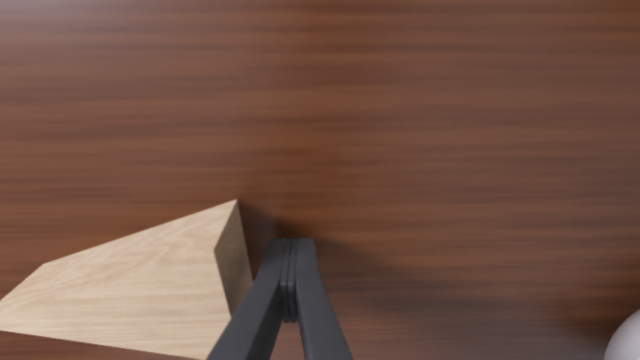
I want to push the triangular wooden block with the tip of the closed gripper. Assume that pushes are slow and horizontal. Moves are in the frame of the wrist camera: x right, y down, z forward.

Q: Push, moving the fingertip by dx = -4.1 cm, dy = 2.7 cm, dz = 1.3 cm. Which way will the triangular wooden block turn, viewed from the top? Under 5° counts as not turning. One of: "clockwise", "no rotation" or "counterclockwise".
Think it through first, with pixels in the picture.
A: The push goes from [293, 257] to [212, 305].
In the picture, it goes mostly left.
The center of mass is at [163, 285]. Projected to the push's height, it's at [174, 267].
The push's line passes below the center of mass.
Pushing left, below the center of mass, turns it clockwise.
Answer: clockwise
